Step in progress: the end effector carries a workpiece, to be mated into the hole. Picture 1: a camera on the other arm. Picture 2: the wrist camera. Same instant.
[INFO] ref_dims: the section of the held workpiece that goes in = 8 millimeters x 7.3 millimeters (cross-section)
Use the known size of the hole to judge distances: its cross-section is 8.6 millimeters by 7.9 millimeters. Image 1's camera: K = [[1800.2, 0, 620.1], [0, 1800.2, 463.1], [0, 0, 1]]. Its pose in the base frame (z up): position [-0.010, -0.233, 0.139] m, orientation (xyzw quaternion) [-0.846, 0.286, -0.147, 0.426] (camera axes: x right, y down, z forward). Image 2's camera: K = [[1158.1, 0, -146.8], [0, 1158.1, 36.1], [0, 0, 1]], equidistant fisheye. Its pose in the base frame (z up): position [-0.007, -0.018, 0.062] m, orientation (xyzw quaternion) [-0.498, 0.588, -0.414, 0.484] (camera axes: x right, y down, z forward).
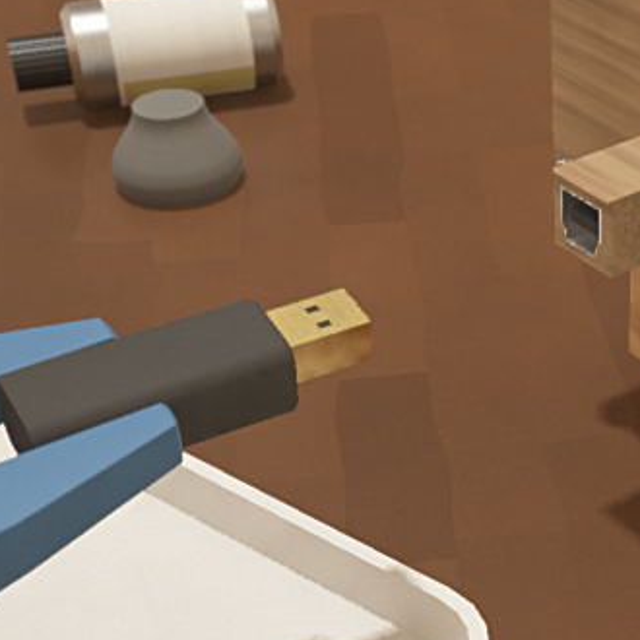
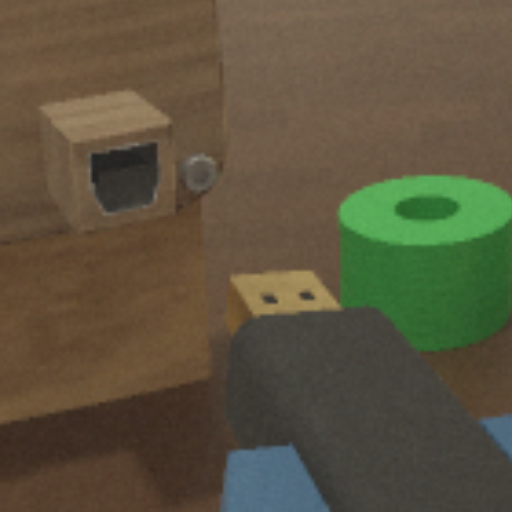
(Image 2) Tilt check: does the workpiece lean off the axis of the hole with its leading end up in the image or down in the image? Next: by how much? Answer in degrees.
1° up
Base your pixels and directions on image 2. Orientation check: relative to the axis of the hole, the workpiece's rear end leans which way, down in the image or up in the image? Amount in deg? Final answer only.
1° down
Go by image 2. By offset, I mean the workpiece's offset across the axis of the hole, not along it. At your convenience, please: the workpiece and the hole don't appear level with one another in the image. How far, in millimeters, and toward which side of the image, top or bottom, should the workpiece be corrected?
Toward the top, 0.7 mm
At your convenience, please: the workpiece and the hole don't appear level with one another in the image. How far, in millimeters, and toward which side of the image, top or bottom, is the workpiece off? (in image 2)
Toward the bottom, 0.7 mm
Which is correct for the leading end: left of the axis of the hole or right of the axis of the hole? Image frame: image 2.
right
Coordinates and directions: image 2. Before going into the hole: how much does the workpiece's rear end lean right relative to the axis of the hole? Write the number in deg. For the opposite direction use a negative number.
-6
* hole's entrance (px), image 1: [580, 223]
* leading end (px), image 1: [358, 326]
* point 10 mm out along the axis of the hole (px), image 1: [524, 245]
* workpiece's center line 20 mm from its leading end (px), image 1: [217, 371]
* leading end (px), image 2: [266, 307]
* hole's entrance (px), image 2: [125, 178]
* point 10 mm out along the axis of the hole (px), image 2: [150, 204]
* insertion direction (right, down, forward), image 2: [-0.07, -0.18, 0.98]
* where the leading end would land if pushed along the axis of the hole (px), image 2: [142, 183]
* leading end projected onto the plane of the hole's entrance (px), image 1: [589, 235]
